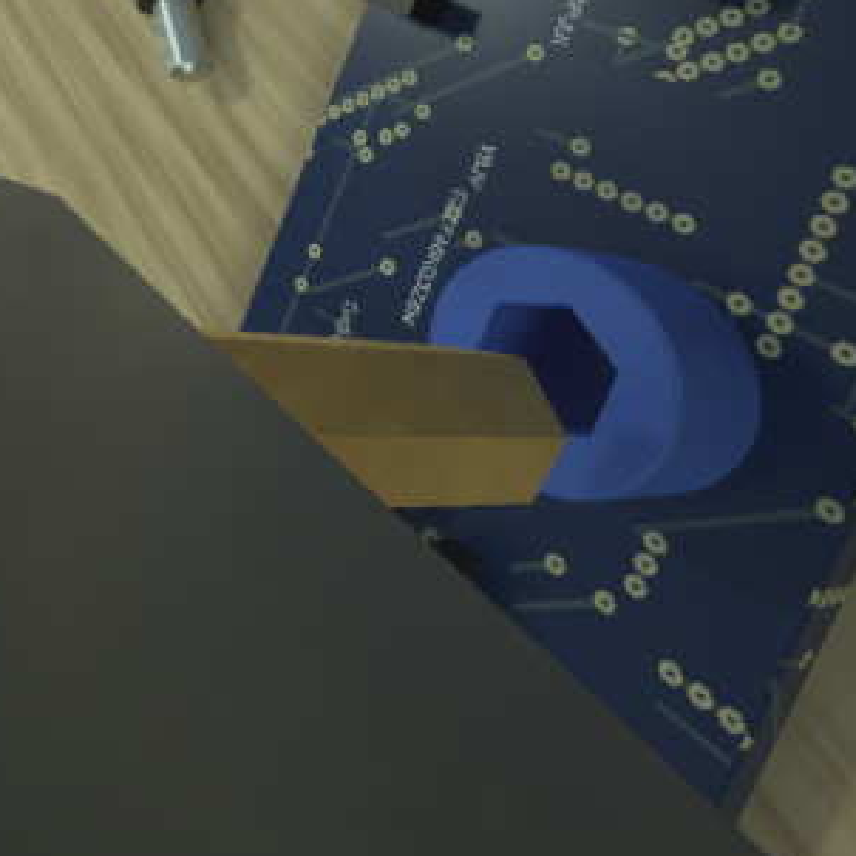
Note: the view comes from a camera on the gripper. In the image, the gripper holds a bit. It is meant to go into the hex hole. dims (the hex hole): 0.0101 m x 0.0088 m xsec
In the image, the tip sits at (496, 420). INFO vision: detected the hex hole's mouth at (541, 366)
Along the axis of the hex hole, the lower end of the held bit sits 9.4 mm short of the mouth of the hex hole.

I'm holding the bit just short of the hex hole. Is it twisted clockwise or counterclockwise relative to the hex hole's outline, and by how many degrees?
Clockwise, 5.4 degrees.
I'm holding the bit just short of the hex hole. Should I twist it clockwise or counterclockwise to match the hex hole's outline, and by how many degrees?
Counterclockwise, 5.4 degrees.
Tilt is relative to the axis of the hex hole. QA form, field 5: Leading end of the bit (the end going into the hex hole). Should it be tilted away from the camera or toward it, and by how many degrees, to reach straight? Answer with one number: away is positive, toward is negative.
4.7°
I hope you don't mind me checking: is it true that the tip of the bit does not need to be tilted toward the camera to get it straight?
Yes
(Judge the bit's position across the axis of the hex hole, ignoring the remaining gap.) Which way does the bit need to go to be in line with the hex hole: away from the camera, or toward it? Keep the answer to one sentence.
It needs to go away from the camera.
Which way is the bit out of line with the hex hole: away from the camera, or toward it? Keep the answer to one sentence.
It is out of line toward the camera.
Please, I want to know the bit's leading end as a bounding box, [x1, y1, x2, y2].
[439, 357, 558, 488]
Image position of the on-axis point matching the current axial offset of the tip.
(469, 363)
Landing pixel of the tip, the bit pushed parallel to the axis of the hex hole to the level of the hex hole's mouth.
(568, 420)
